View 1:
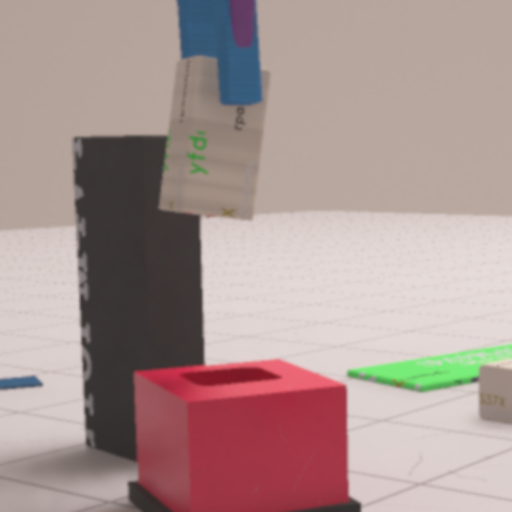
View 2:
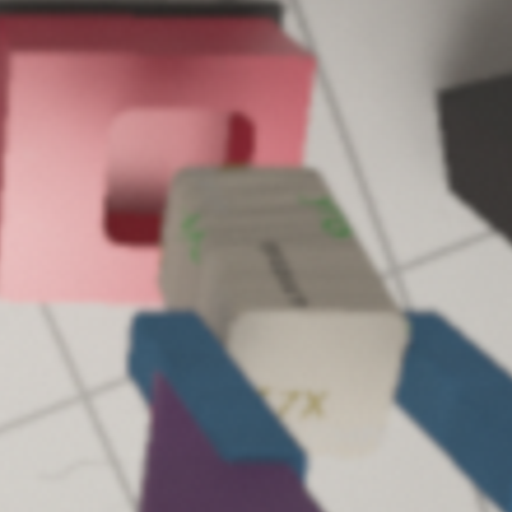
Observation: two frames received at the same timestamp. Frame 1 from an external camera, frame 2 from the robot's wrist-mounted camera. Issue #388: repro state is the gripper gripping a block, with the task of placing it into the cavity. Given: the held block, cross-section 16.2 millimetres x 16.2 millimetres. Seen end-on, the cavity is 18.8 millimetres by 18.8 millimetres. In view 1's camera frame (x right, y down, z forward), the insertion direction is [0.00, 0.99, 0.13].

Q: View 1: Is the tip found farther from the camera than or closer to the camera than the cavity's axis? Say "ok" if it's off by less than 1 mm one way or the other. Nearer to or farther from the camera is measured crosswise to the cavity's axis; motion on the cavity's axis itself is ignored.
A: Closer
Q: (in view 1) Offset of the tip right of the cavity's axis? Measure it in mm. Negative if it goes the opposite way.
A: -4.1
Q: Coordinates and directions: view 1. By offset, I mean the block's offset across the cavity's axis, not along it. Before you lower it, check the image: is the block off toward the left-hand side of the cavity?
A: Yes
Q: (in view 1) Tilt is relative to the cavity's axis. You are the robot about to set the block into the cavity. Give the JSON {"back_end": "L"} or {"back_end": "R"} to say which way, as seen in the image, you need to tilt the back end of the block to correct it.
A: {"back_end": "L"}
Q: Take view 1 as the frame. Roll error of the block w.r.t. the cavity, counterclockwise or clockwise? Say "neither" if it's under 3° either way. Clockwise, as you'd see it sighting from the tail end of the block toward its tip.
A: neither
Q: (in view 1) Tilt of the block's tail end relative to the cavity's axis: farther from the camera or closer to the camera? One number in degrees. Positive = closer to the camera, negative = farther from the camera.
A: -3.5
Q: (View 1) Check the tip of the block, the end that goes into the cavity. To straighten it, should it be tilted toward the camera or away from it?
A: Away from it
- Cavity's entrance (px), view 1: [230, 376]
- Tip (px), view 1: [205, 215]
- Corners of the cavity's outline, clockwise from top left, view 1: [174, 373], [256, 365], [287, 378], [201, 387]
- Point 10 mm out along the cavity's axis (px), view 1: [228, 330]
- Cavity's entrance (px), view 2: [177, 180]
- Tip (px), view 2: [237, 231]
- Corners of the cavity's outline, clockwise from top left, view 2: [111, 108], [259, 111], [242, 250], [99, 247]
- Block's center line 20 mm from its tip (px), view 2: [279, 324]
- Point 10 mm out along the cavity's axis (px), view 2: [192, 203]
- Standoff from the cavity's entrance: 34.8 mm
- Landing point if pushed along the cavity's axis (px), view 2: [178, 147]
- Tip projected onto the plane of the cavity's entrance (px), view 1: [210, 378]
